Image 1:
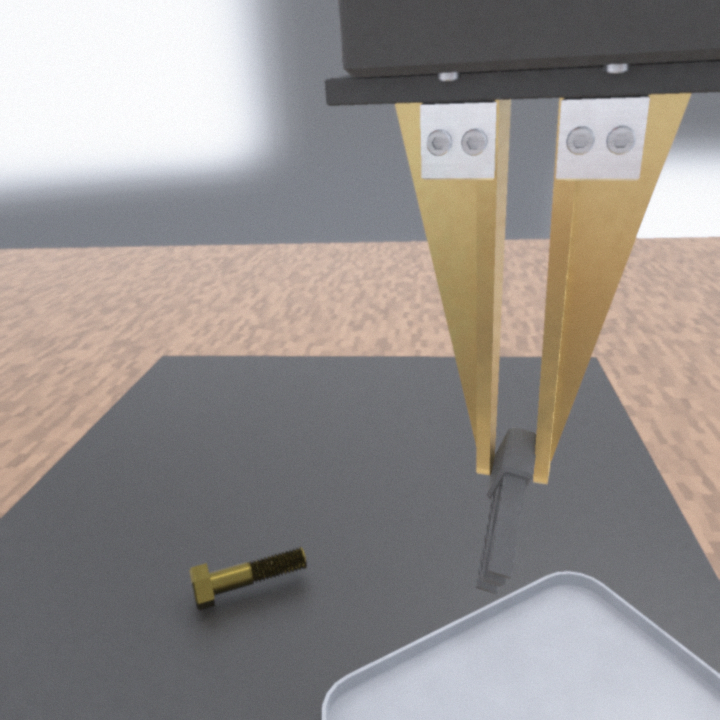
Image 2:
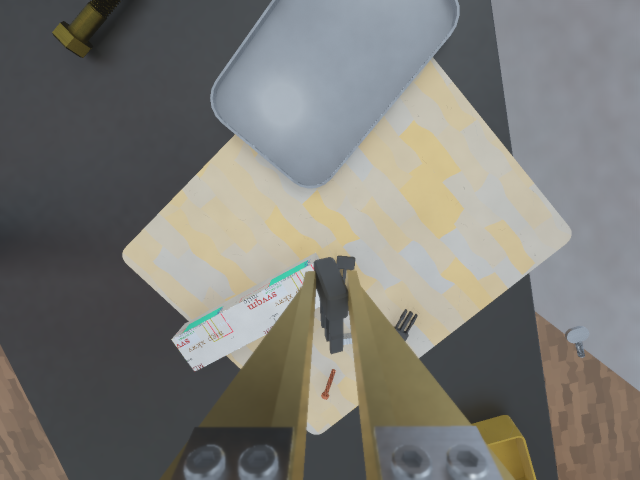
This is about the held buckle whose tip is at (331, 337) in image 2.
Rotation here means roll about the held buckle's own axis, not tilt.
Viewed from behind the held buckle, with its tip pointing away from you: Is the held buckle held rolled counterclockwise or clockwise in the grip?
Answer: Counterclockwise

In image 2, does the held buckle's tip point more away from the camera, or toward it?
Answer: Away

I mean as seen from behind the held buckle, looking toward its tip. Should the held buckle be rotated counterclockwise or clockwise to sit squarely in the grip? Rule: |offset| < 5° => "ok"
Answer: Clockwise
